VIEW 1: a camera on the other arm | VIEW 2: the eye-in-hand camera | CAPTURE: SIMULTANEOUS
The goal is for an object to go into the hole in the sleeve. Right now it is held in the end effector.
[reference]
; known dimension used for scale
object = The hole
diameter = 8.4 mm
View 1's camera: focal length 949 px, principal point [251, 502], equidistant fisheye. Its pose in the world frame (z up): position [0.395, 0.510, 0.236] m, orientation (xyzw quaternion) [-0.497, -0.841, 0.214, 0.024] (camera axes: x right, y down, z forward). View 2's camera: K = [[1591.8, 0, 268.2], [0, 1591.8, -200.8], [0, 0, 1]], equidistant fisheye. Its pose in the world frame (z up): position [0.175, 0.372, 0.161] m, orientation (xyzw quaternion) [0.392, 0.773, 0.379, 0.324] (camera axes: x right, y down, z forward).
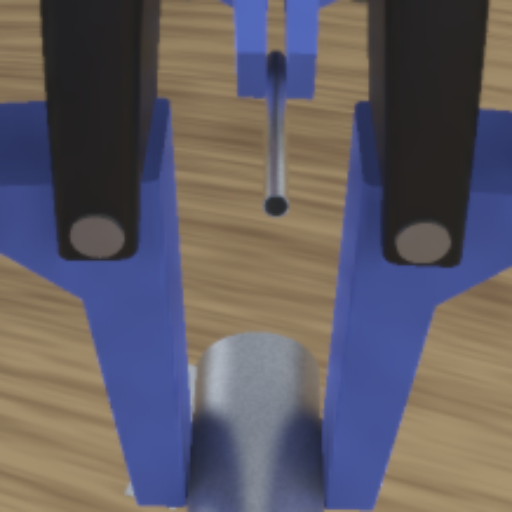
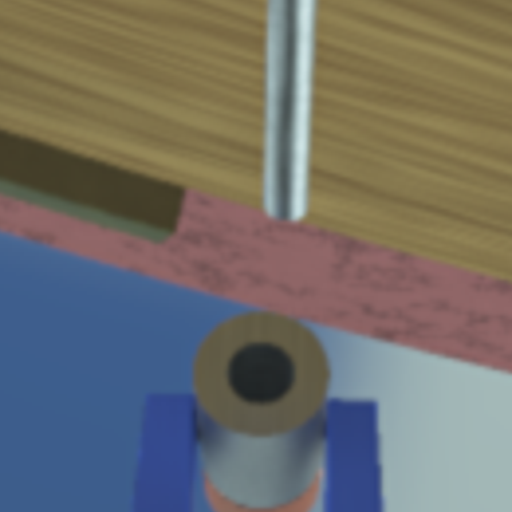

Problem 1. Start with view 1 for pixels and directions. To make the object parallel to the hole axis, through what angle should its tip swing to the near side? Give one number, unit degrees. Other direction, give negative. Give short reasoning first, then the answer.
Tip at [276, 206]
50 mm back along its center line: [275, 97]
If it were straight, that would be at [275, 59]
The difference has a component of 36.1 px to the far side
At about 4.01 px/mm, that's 36.1 / 4.01 = 9.0 mm
Its tail end leans asin(9.0 / 50) = 10° that way, so its tip points to the near side
Answer: -10
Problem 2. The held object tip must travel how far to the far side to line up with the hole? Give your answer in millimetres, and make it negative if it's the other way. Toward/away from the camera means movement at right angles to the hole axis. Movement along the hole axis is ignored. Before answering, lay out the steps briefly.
View 1: tip at [276, 206], hole at [257, 374]
View 2: tip at [286, 203], hole at [261, 373]
Let g be the gap along the axis, d the offset away from view 1's camera, and s the offset to the right in view 1
s ≈ 2.5 mm
In view 1 it looks 28.3 mm out along the axis: 0.75 g - 0.66 d + 0.01 s = 28.3
In view 2 it looks 17.1 mm out along the axis: 0.36 g + 0.93 d - 0.05 s = 17.1
Solving: g = 40.3 mm, d = 2.9 mm
Answer: -2.9
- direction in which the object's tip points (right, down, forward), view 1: [-0.02, 0.72, -0.69]
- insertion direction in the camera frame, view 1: [-0.02, 0.83, -0.55]
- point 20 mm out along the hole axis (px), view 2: [260, 308]
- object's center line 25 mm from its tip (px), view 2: [291, 32]
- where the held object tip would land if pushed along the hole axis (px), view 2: [282, 352]
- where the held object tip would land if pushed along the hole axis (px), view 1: [276, 388]
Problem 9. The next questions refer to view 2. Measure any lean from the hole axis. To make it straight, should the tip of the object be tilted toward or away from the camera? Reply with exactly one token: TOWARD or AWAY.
AWAY
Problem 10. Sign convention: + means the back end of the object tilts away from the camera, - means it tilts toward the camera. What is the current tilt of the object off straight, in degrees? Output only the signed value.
+10
